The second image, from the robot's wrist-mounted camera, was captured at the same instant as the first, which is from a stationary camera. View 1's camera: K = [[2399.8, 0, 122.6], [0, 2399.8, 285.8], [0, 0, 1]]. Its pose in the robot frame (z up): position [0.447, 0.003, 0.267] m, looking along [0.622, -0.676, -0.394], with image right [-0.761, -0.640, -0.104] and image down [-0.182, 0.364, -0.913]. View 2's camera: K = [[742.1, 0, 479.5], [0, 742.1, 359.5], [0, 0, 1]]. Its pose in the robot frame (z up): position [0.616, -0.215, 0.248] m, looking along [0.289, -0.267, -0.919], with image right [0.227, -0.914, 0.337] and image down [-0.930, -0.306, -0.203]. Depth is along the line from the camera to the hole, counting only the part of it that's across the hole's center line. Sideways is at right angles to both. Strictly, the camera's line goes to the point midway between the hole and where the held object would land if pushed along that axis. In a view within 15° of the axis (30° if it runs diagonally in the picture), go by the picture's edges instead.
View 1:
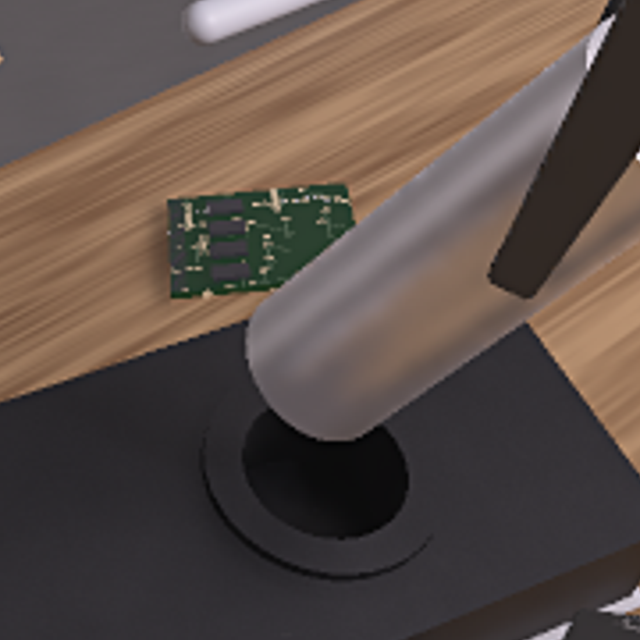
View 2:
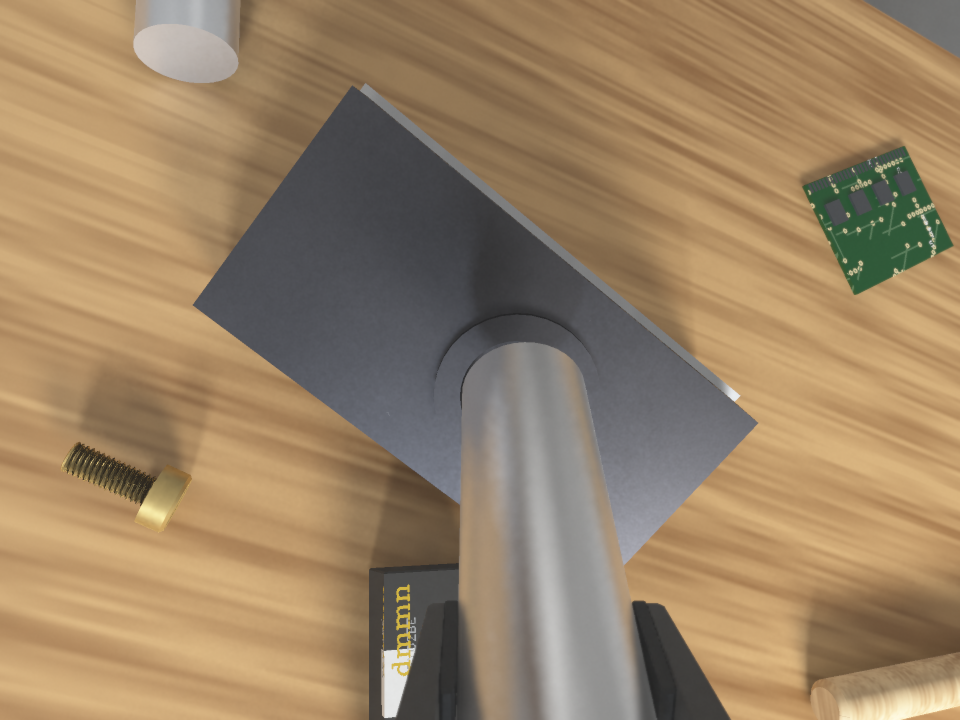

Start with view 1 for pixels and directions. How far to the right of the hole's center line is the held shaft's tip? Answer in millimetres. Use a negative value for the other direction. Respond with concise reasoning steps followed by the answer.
Tip at (317, 364), hole at (325, 466)
Gap along the axis ≈ 23.1 mm
Pushed straight in, it lands at (284, 447)
Its miss has a component of 46.1 px to the left
Scale that way ≈ 6.09 px/mm
Offset = 46.1 / 6.09 = 7.6 mm
Answer: -7.6
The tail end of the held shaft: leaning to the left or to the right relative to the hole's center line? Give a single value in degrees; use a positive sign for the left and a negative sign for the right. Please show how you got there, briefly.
Tip at (317, 364)
30 mm back along its center line: (427, 280)
If it were straight, that would be at (365, 245)
The difference has a component of 71.4 px to the right
At about 6.78 px/mm, that's 71.4 / 6.78 = 10.5 mm
Its tail end leans asin(10.5 / 30) = 20° that way, so its tip points to the left
Answer: -20
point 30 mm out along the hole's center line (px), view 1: (372, 359)
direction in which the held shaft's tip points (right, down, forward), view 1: [-0.49, 0.44, 0.76]
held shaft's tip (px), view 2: (523, 393)
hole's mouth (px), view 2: (517, 396)
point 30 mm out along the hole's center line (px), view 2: (524, 438)
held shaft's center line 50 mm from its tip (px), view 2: (541, 583)
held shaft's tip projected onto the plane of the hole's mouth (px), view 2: (518, 367)
